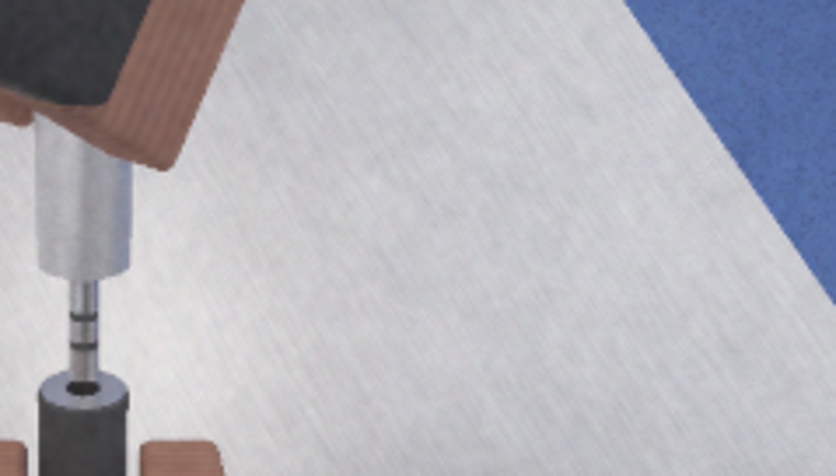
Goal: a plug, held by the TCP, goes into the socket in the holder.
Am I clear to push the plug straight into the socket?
Yes. It's lined up and straight, so guide it straight in.
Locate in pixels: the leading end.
[84, 378]
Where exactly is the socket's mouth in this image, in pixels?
[83, 388]
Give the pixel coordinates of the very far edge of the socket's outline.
[83, 379]
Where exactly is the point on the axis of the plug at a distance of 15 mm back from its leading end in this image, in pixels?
[83, 253]
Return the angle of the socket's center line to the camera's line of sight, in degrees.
61.7
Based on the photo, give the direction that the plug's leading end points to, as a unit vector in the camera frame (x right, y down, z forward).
[0.00, 0.92, 0.40]
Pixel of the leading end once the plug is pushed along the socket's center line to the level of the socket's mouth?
[84, 388]
